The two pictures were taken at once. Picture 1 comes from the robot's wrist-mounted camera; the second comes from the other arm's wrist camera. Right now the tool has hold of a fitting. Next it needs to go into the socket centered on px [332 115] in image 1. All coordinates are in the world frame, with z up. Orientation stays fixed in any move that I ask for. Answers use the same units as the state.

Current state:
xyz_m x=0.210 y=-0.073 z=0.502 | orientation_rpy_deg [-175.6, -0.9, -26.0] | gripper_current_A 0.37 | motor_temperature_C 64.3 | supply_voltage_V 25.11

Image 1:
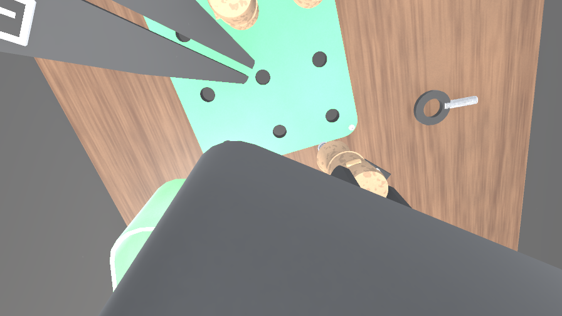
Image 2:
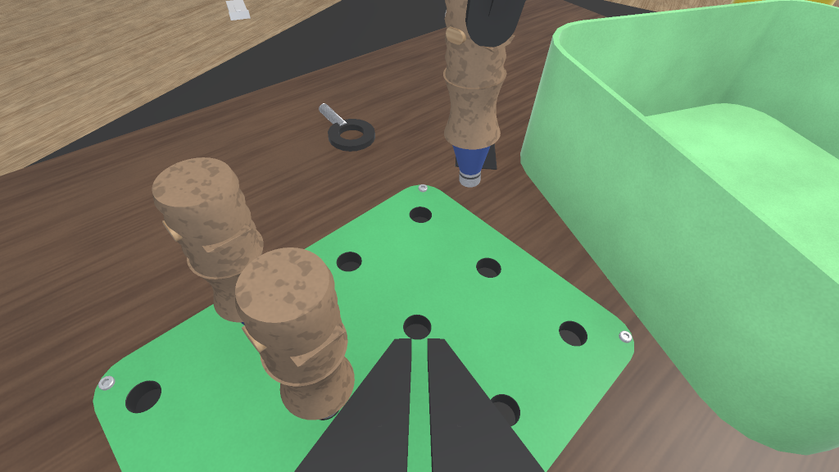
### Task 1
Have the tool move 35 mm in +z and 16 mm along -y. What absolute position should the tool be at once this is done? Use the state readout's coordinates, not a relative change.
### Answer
x=0.210 y=-0.089 z=0.537
